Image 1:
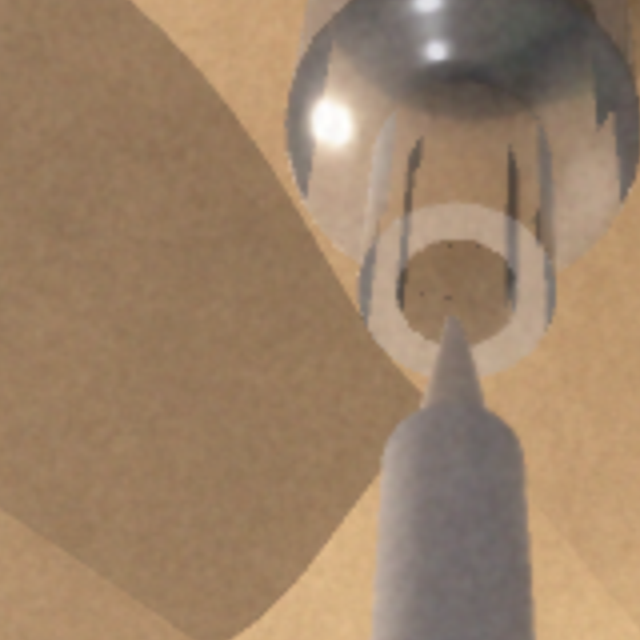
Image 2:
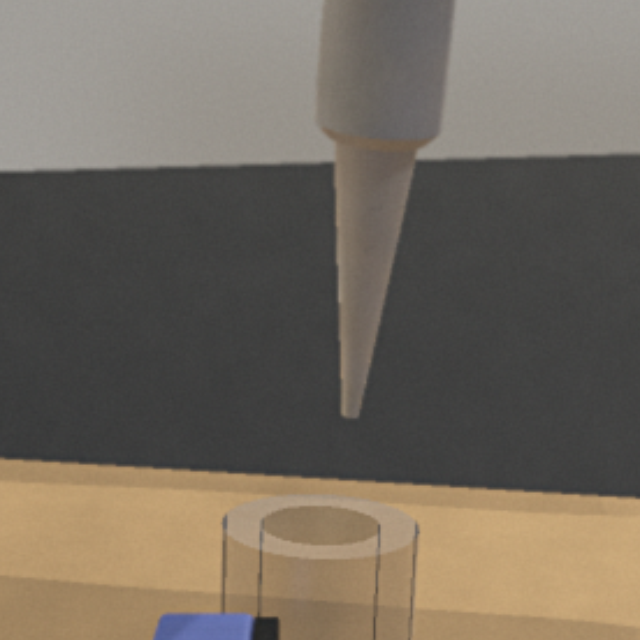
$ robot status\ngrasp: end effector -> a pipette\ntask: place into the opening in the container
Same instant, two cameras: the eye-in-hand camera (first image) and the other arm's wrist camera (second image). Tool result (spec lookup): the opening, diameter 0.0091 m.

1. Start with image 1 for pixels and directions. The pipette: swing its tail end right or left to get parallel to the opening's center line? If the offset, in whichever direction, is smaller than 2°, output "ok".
ok
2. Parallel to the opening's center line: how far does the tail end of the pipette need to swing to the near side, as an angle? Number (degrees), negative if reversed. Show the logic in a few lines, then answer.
Tip at (453, 322)
30 mm back along its center line: (453, 536)
If it were straight, that would be at (442, 577)
The difference has a component of 40.1 px to the near side
At about 13.81 px/mm, that's 40.1 / 13.81 = 2.9 mm
Its tail end leans asin(2.9 / 30) = 6° that way, so its tip points to the far side
So: -6
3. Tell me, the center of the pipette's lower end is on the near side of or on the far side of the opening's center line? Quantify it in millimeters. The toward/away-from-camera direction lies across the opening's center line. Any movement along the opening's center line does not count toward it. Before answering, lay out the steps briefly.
Image 1: tip at (453, 322), opening at (457, 293)
Image 2: tip at (350, 415), opening at (320, 525)
Let g be the gap along the axis, d the offset away from image 1's camera, and s the offset to the right in image 1
s ≈ -0.2 mm
In image 1 it looks 2.0 mm out along the axis: 0.48 g + 0.88 d = 2.0
In image 2 it looks 8.1 mm out along the axis: 0.94 g + 0.26 d - 0.2 s = 8.1
Solving: g = 9.4 mm, d = -2.8 mm
So: 2.8 mm to the near side
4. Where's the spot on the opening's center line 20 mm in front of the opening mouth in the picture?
(451, 439)
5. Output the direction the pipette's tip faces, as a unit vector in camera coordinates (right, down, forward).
[0.00, -0.54, 0.84]
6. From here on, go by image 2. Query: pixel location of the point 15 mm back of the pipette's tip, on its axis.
(369, 215)
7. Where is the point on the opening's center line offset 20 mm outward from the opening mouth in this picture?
(331, 264)
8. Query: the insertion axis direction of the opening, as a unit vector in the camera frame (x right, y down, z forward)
[-0.05, 0.95, 0.31]
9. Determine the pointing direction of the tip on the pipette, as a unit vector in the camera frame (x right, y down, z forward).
[-0.09, 0.92, 0.39]
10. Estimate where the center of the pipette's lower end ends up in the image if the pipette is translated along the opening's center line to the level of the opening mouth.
(345, 535)
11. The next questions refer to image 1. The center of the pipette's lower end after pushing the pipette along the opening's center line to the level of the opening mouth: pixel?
(456, 259)
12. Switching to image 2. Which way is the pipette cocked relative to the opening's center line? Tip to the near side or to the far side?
far side
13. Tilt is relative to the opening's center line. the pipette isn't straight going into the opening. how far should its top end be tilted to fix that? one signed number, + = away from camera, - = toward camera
+5°
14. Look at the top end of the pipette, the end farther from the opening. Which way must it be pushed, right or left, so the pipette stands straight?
Left
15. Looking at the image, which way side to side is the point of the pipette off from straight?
Left
